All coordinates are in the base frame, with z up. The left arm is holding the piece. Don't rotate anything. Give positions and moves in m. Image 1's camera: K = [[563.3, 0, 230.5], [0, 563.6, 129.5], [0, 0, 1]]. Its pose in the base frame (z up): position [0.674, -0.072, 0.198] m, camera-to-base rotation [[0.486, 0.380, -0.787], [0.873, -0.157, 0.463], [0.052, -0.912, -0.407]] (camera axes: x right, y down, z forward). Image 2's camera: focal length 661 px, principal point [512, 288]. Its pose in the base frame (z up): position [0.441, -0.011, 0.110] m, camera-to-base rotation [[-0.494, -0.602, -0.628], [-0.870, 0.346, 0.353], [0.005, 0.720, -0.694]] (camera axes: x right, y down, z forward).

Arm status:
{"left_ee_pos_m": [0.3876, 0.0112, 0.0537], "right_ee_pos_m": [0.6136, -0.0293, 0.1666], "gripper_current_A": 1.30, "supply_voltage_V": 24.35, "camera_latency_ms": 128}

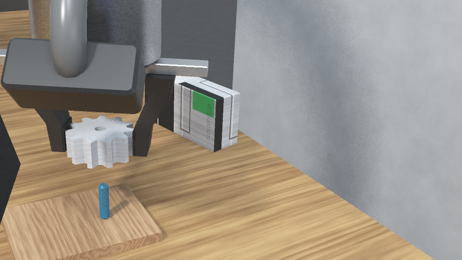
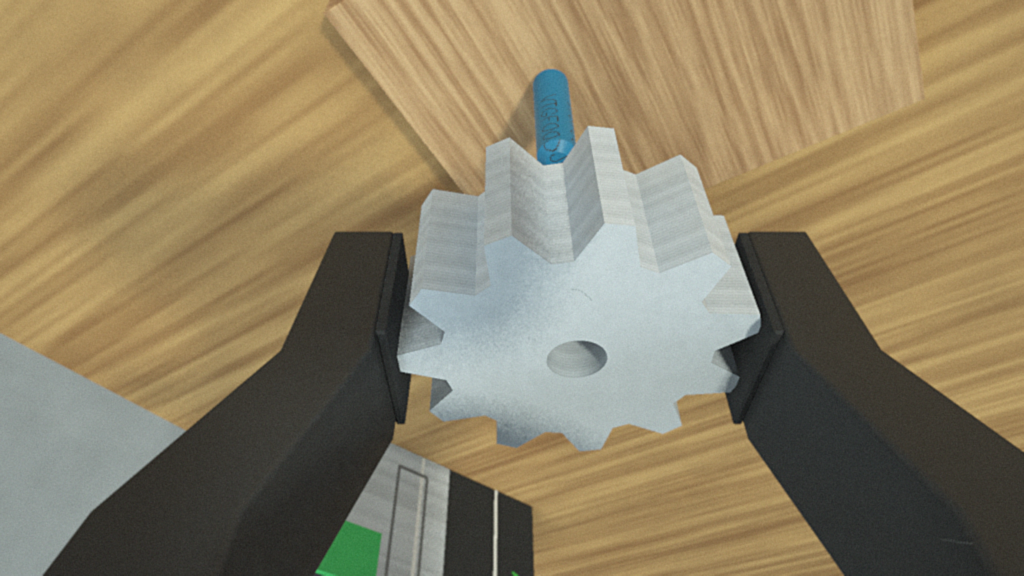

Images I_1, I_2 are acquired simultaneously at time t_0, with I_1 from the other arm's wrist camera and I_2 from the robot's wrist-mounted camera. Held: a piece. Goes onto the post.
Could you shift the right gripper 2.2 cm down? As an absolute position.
[0.6136, -0.0293, 0.1446]
